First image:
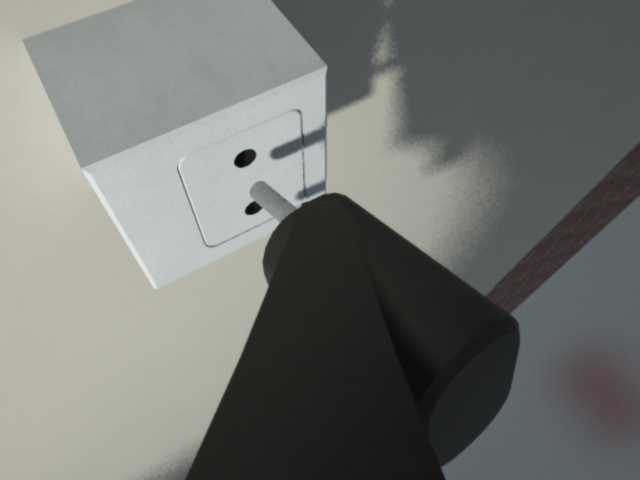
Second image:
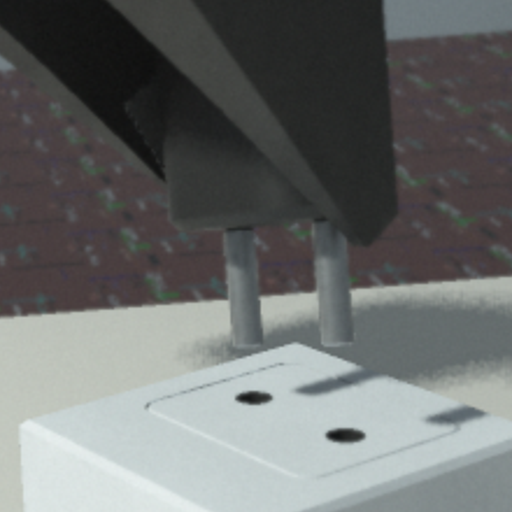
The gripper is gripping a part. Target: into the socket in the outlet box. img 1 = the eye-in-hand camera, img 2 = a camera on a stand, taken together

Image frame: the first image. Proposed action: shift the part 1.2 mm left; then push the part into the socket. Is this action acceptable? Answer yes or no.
No. That move goes the wrong way. Tilt the part's tail end 11 degrees left and 13 degrees away from the camera, pivoting on its leading end. Move the part 1.2 mm right. Then slide it straight in.
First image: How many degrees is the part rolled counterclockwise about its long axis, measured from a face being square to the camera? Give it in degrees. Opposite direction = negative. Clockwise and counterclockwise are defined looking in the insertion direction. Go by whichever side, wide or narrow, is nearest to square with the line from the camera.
-22
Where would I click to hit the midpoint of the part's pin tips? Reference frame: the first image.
(267, 220)
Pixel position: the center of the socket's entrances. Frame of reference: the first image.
(250, 184)
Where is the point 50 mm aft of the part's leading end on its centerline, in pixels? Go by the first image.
(429, 365)
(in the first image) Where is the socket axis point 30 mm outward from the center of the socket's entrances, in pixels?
(314, 284)
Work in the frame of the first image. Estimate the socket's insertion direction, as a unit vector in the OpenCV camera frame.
[-0.50, -0.74, 0.44]
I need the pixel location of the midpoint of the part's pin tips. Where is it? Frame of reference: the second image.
(292, 346)
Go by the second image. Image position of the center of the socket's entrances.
(298, 416)
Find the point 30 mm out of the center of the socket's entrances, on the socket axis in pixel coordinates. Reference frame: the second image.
(293, 209)
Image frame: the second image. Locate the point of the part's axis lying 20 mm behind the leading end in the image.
(279, 202)
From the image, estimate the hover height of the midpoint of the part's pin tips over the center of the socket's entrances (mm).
10.6 mm
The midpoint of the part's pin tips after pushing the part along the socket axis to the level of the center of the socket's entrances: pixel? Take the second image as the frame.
(293, 418)
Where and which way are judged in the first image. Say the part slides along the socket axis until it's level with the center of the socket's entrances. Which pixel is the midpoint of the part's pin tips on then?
(246, 187)
